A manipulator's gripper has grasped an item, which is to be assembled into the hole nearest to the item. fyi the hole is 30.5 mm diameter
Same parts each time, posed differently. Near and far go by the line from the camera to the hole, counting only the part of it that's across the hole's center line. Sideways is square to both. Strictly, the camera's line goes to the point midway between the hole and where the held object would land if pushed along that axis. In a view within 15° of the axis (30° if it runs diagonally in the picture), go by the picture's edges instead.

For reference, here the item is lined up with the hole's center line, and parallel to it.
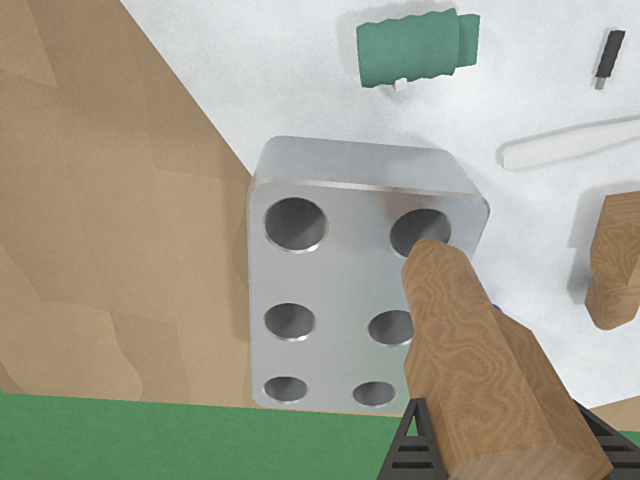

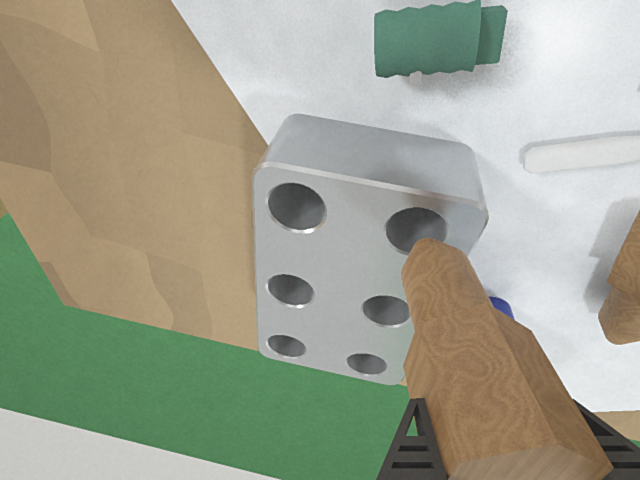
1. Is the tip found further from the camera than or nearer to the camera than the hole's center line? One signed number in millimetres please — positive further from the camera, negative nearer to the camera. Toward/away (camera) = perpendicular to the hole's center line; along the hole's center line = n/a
-1.5
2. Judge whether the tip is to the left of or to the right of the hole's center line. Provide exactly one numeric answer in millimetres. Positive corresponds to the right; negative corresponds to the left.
+4.5
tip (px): (425, 248)
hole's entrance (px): (416, 233)

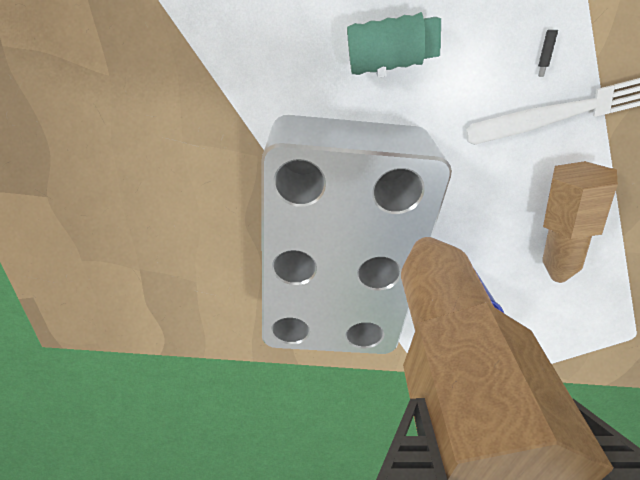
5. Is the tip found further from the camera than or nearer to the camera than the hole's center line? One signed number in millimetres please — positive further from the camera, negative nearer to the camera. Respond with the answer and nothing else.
-5.2
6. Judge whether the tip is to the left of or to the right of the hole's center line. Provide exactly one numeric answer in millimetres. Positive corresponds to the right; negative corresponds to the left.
+3.5
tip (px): (425, 247)
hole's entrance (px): (398, 191)

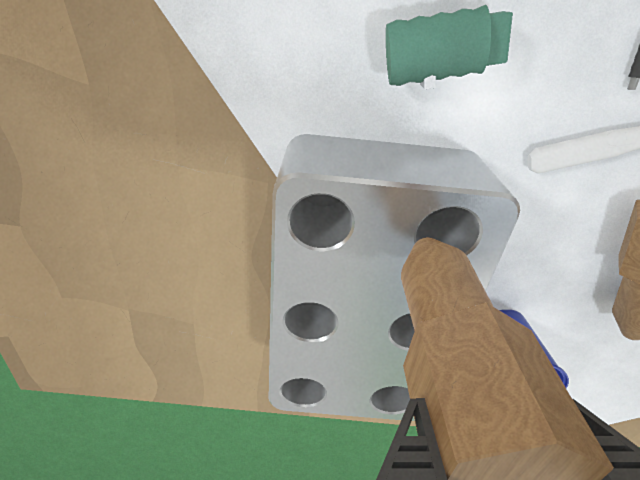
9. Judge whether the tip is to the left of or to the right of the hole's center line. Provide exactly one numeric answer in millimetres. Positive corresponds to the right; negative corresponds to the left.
-11.7
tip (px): (425, 248)
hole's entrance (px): (448, 235)
